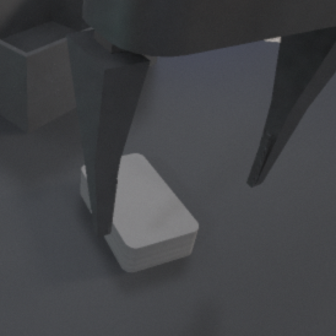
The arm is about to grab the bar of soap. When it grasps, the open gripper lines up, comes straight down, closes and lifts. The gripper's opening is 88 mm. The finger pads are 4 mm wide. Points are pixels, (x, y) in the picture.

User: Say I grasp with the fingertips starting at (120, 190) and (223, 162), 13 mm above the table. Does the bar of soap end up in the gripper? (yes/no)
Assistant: no
